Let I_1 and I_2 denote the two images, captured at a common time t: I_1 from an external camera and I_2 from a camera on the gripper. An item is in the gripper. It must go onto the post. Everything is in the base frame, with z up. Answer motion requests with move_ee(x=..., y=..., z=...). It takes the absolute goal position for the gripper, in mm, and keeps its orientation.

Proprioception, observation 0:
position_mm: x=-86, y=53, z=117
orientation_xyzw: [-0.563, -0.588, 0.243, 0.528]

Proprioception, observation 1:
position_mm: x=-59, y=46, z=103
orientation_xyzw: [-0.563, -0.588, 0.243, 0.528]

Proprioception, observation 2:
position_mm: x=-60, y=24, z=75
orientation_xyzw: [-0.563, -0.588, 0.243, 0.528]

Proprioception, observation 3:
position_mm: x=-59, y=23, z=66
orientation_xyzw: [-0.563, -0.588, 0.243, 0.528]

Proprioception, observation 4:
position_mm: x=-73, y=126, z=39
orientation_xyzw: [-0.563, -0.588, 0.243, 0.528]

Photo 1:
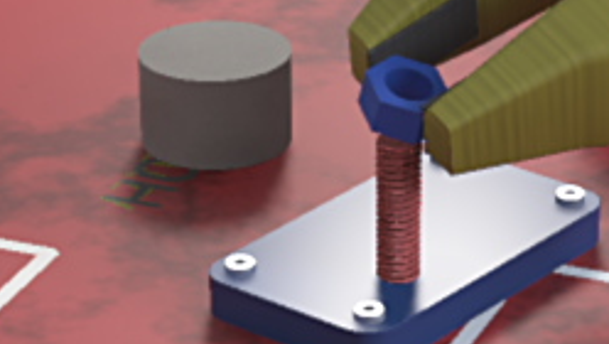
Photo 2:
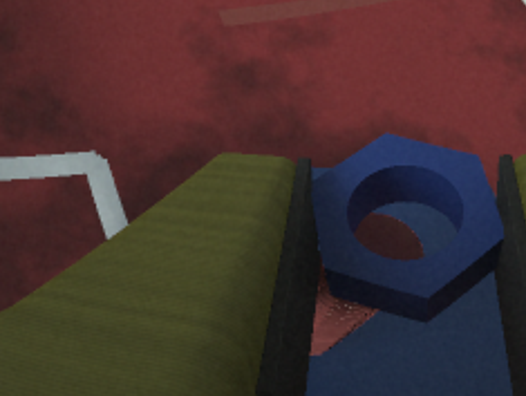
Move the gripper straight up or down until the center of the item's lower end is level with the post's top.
move_ee(x=-73, y=126, z=35)

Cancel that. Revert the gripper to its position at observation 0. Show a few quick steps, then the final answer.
Now at x=-73, y=126, z=39
Move by x=-13, y=-73, z=78
x: -73 - 13 = -86
y: 126 - 73 = 53
z: 39 + 78 = 117
So: move_ee(x=-86, y=53, z=117)

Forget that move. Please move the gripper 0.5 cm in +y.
move_ee(x=-73, y=131, z=39)
